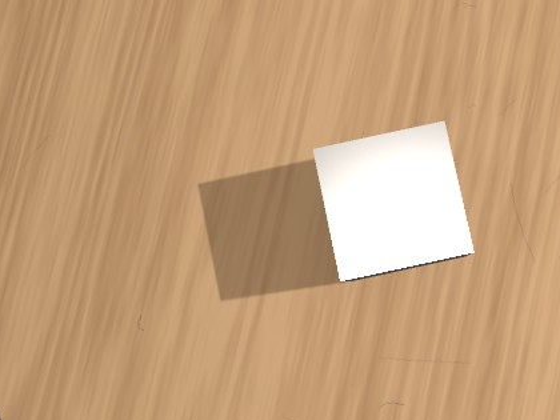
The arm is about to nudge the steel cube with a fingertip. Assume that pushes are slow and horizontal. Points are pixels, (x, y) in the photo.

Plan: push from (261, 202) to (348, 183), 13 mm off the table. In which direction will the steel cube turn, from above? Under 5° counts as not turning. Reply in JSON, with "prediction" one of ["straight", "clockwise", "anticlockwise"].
{"prediction": "clockwise"}
